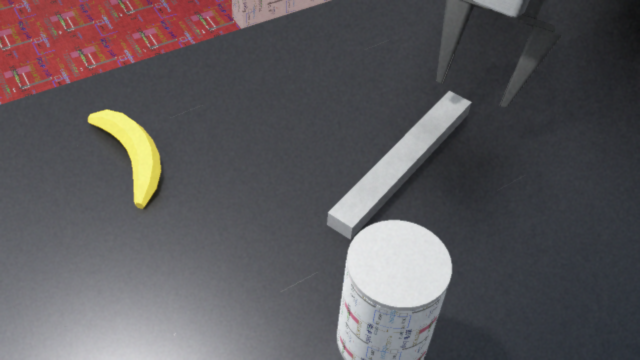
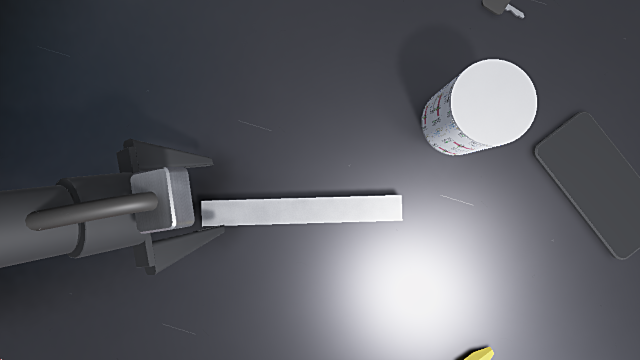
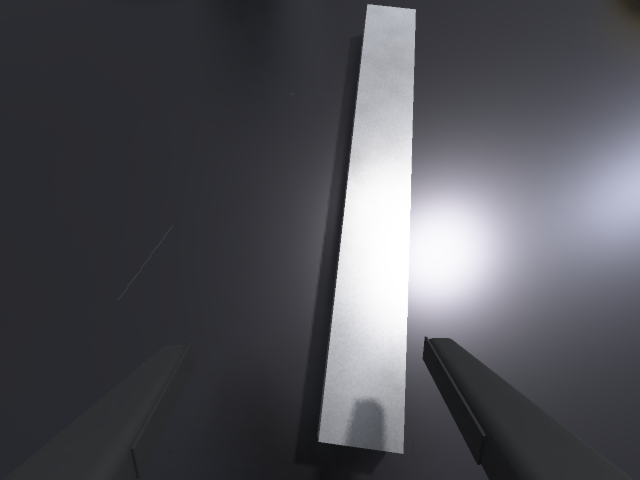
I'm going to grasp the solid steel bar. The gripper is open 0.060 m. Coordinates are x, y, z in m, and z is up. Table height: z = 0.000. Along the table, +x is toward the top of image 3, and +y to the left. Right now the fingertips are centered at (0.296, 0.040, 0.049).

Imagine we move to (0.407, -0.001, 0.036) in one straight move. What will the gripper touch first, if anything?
Nothing

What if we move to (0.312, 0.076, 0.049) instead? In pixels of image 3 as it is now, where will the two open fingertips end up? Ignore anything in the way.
(69, 292) and (289, 287)

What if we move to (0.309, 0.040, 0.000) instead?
(234, 332) and (384, 328)

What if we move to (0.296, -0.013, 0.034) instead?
(386, 359) and (582, 353)

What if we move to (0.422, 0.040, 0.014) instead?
(251, 91) and (373, 90)

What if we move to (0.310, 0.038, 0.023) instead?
(227, 317) and (402, 313)

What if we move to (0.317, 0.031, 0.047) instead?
(238, 277) and (444, 273)

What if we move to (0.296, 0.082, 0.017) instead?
(95, 362) and (273, 357)
